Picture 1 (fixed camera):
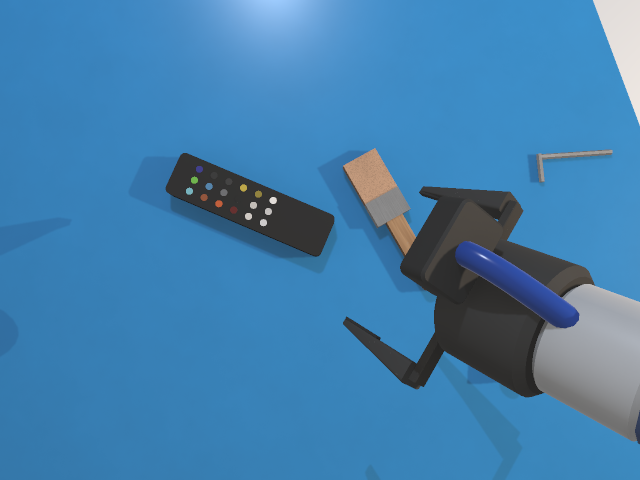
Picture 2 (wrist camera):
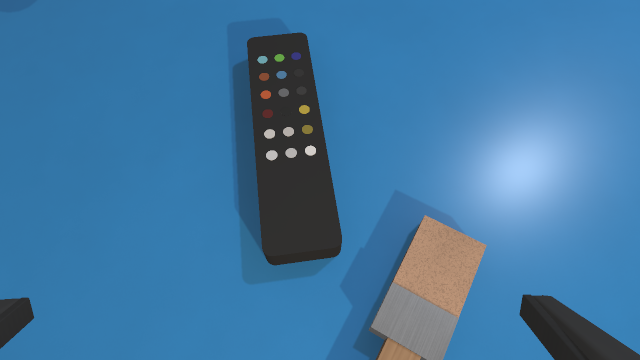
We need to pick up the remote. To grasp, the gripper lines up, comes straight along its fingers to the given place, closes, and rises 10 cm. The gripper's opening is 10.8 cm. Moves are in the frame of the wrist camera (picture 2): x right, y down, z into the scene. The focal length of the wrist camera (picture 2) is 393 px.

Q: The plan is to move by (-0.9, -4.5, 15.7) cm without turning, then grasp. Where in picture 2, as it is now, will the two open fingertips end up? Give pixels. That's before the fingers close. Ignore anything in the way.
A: (202, 153) and (376, 151)

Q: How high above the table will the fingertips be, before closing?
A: 1.6 cm

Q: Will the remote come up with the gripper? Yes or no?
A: Yes

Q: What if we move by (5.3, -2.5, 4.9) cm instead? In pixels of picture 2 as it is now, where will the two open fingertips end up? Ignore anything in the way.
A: (290, 189) and (601, 187)
